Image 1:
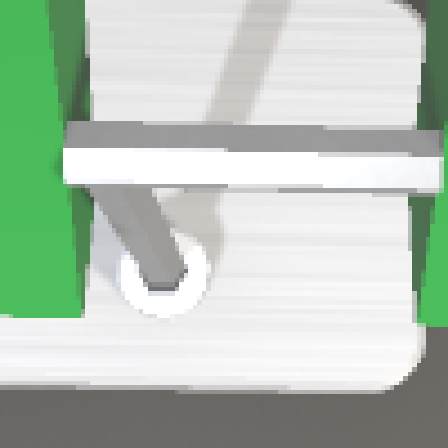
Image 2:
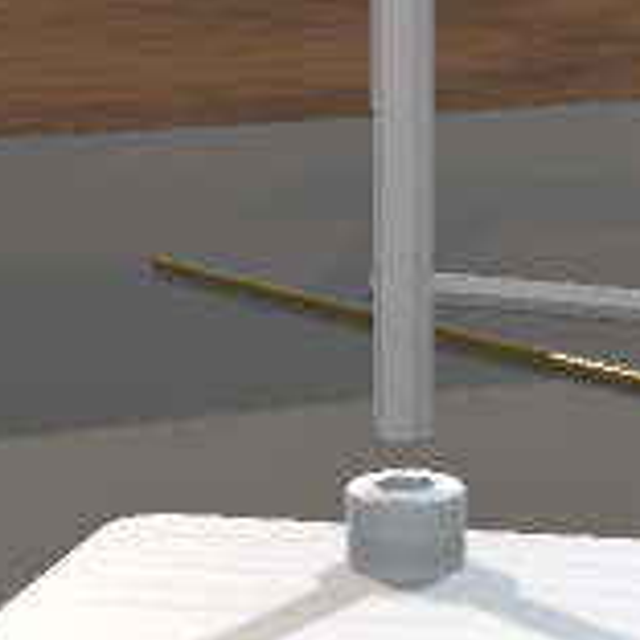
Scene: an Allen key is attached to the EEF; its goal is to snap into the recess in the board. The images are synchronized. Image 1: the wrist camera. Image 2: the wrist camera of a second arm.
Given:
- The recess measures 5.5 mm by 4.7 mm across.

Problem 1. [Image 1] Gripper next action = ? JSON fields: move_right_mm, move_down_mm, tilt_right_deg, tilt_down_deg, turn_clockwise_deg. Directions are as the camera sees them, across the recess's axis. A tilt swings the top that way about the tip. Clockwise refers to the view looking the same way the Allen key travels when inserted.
{"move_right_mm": -0.2, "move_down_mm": 0.0, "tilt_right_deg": 0, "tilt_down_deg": 0, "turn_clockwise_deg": 0}
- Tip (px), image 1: [162, 265]
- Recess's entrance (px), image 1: [162, 269]
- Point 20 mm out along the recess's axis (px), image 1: [149, 245]
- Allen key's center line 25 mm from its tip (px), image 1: [145, 232]
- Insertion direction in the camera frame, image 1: [-0.02, 0.14, 0.99]
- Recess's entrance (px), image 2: [405, 483]
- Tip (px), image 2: [402, 438]
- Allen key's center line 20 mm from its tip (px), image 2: [402, 183]
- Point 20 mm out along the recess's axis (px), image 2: [404, 231]
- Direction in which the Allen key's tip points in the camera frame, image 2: [0.00, 0.96, 0.28]
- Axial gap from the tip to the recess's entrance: 3.7 mm
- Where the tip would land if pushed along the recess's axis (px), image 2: [402, 483]
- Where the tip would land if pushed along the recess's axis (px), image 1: [164, 269]
